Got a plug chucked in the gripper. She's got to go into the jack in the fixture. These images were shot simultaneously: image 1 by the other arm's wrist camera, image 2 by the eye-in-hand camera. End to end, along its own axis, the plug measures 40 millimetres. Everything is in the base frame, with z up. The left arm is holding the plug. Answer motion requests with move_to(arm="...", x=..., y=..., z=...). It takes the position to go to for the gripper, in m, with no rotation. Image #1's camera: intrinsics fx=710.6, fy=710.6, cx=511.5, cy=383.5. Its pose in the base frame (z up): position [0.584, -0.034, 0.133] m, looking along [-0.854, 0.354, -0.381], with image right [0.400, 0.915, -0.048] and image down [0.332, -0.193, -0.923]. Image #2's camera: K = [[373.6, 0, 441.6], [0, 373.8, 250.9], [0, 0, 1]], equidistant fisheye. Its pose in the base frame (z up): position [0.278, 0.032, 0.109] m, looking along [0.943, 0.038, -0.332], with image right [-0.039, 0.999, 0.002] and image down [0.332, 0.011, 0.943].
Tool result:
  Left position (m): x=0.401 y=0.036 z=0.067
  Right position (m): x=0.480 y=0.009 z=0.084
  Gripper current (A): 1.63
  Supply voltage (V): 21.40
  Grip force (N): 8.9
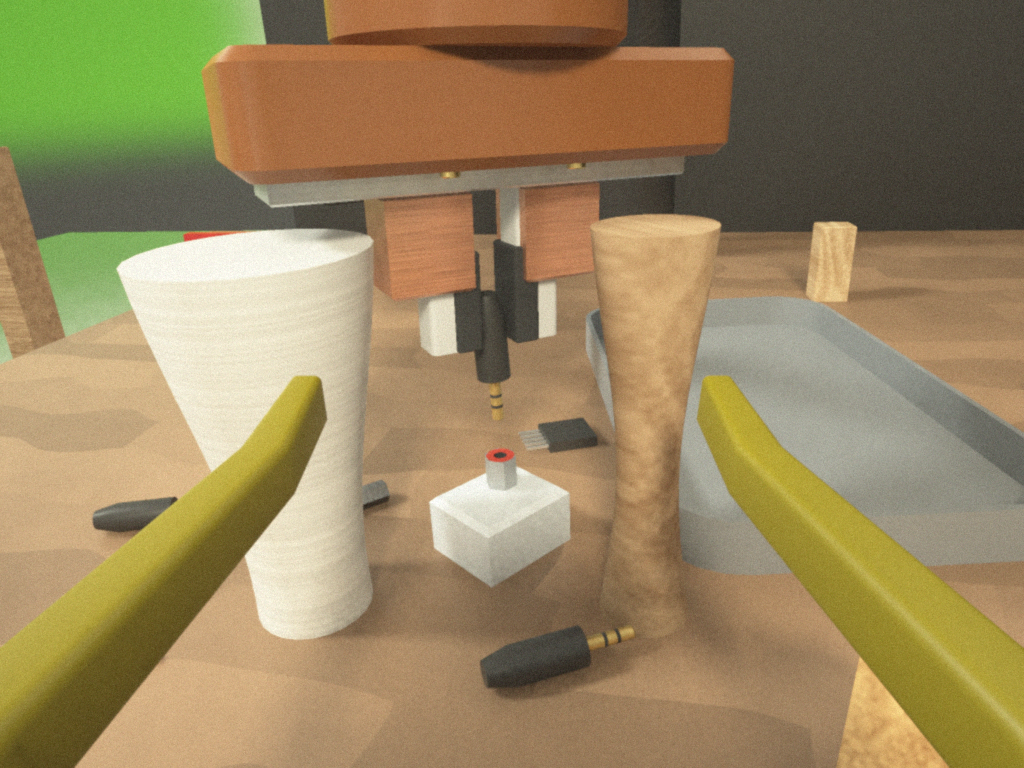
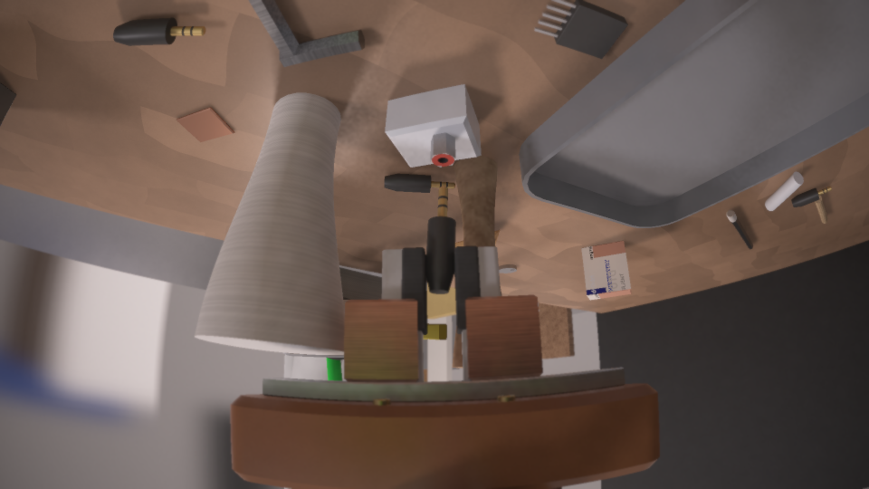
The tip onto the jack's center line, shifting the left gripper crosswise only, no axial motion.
move_to(arm="left", x=0.401, y=0.036, z=0.067)
